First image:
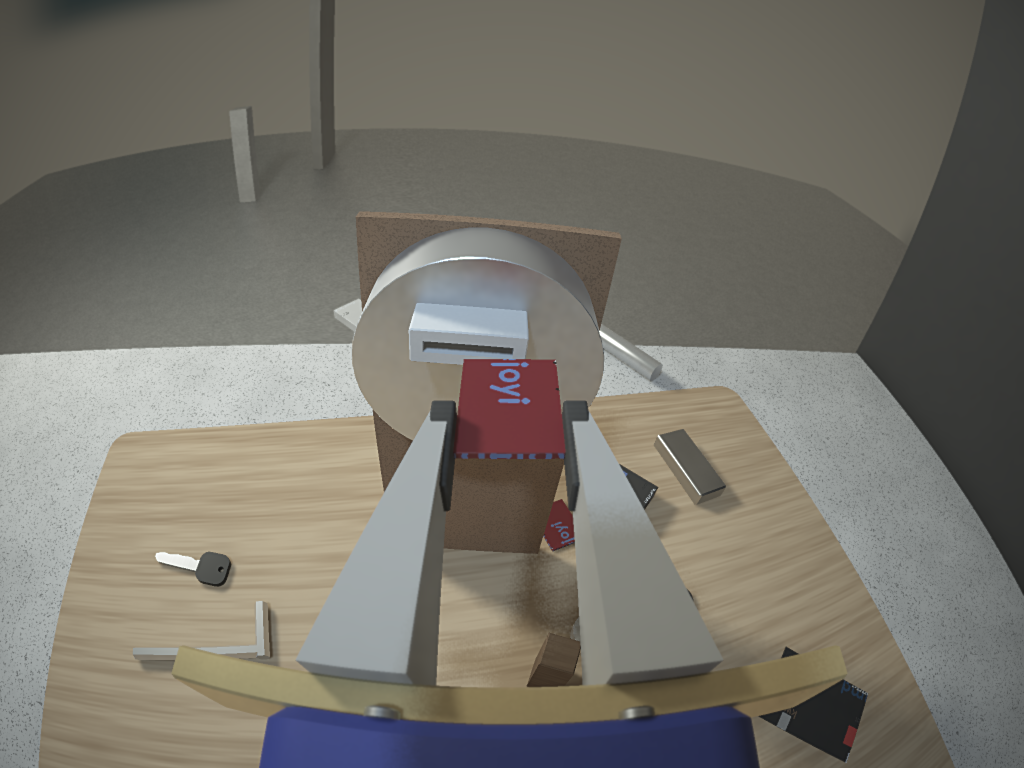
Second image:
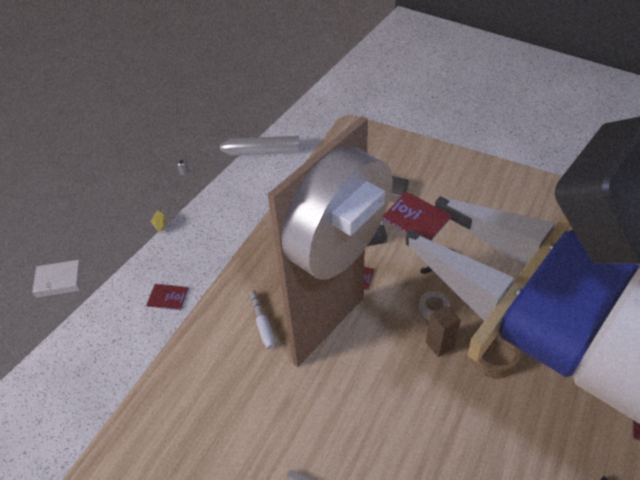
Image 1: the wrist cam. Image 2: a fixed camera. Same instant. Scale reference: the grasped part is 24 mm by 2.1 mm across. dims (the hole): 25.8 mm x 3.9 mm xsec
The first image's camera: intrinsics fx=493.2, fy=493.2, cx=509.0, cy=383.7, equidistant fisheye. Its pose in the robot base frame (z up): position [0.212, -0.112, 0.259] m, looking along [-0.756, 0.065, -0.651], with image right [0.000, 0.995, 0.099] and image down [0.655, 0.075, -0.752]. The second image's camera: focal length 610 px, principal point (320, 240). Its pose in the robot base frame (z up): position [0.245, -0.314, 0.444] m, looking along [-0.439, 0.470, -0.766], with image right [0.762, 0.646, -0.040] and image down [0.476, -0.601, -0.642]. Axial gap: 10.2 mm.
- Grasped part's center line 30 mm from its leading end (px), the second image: (436, 228)
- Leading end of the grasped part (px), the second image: (394, 204)
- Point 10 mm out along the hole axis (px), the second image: (381, 221)
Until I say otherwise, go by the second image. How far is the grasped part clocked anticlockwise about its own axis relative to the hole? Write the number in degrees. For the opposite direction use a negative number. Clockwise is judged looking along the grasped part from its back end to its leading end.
+5.7
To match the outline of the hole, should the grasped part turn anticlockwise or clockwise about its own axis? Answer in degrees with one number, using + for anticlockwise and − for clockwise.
-5.7
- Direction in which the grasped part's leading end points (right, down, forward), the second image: [-0.76, -0.49, 0.43]
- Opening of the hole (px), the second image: (368, 213)
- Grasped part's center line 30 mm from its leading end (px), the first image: (509, 449)
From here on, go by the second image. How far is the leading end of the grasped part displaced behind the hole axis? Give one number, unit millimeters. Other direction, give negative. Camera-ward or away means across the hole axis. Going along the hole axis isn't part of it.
+3
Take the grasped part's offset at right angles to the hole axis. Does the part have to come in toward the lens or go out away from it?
in
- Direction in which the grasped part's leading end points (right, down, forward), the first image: [0.00, -0.66, 0.75]
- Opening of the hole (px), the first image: (467, 349)
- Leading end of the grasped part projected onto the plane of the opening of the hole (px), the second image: (380, 196)
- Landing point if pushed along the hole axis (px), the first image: (509, 339)
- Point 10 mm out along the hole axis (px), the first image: (465, 372)
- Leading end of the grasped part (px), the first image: (509, 361)
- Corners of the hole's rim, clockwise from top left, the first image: (422, 341), (513, 348), (512, 358), (422, 352)
